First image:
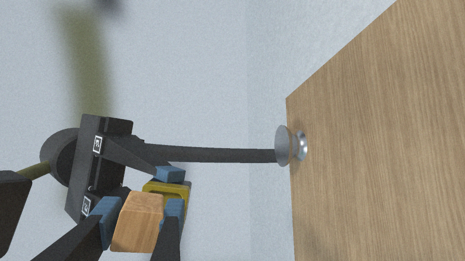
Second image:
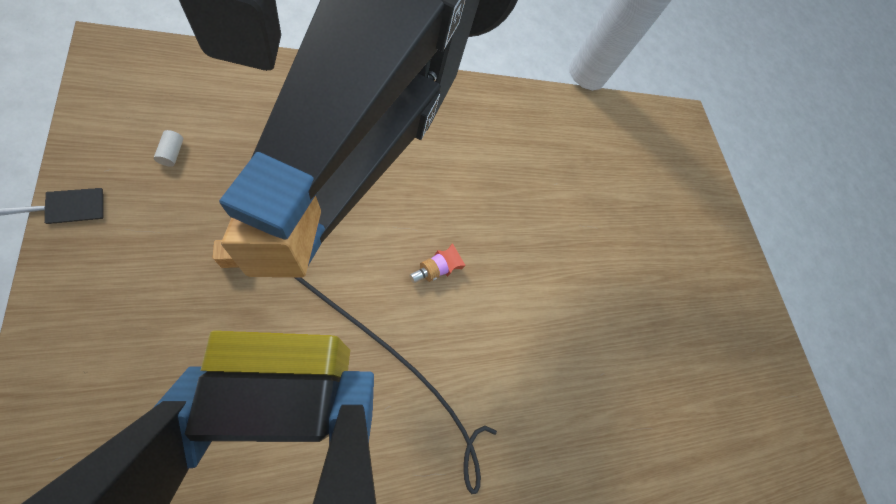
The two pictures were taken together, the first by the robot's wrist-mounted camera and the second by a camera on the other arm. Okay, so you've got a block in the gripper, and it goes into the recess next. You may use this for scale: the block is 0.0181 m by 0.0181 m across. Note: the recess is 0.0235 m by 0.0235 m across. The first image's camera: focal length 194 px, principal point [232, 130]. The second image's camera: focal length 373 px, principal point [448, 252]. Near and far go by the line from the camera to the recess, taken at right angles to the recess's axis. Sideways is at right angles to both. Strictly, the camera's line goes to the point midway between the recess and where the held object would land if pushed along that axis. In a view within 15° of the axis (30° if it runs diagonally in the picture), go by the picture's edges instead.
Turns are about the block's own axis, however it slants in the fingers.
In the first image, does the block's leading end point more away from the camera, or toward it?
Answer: away

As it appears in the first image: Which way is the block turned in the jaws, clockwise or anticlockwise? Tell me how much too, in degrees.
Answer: 11 degrees clockwise

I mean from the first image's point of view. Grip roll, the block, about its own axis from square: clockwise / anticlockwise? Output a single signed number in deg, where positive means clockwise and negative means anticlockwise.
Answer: 11
